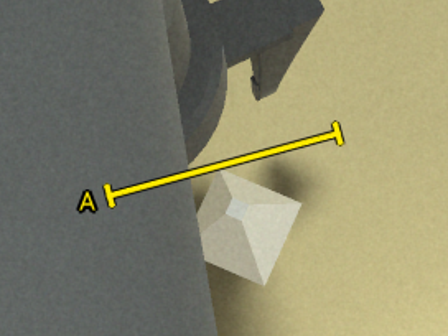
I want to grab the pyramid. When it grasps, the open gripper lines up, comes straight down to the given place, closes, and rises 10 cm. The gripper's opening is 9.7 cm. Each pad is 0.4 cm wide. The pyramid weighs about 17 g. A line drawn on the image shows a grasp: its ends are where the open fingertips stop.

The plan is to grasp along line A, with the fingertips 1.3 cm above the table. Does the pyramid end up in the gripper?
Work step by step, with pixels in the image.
Open fingertips: (109, 195) and (337, 133)
Way in: clear.
Between the pads: nothing. They close 0.5 cm to the side of it.
Answer: No
